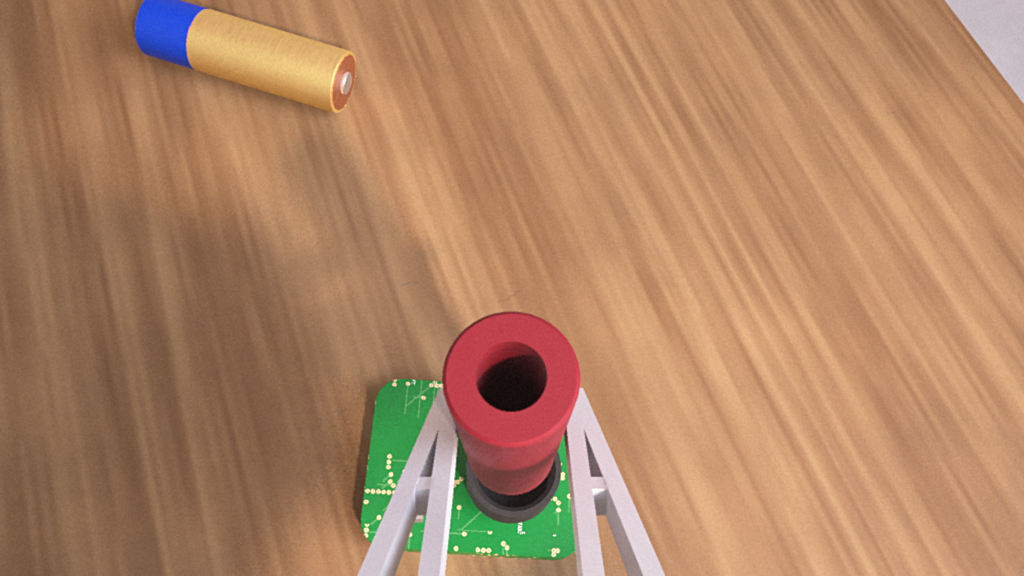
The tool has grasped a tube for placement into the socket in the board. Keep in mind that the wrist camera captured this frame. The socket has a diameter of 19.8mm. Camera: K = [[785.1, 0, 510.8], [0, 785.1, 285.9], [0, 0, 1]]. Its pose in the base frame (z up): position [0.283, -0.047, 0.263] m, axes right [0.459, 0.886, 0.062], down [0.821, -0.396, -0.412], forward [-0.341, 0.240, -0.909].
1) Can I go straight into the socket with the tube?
Not yet. Tilt the tube's tail end 4° to the right and 4° toward the top of the picture, pivoting on its lower end. Move the tube 0.0023 m to the right and 0.0015 m toward the top of the picture. Then slide it straight in.

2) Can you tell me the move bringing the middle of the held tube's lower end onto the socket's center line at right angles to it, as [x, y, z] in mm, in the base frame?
[-0.2, 2.8, 0.0]

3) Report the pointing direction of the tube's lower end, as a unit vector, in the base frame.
[-0.04, 0.09, -1.00]

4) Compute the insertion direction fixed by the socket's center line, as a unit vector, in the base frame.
[0.00, 0.00, -1.00]

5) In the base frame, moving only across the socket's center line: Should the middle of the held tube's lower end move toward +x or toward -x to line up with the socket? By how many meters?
-x, 0.0002 m

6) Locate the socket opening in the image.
(513, 467)

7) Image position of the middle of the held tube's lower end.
(511, 450)

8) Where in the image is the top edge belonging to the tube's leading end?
(511, 408)

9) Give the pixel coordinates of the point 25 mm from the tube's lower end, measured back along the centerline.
(511, 432)

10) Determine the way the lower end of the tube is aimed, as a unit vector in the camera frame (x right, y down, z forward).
[0.00, 0.34, 0.94]

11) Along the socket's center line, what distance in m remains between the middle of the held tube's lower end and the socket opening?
Hard to tell when looking along the axis: probably 0.0230 to 0.0450 m. A side view would settle it.

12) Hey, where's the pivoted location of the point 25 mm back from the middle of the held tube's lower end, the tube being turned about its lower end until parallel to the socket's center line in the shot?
(519, 423)

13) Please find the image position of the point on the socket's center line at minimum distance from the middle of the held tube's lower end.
(521, 444)

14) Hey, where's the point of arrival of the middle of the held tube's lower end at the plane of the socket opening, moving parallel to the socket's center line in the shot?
(504, 473)
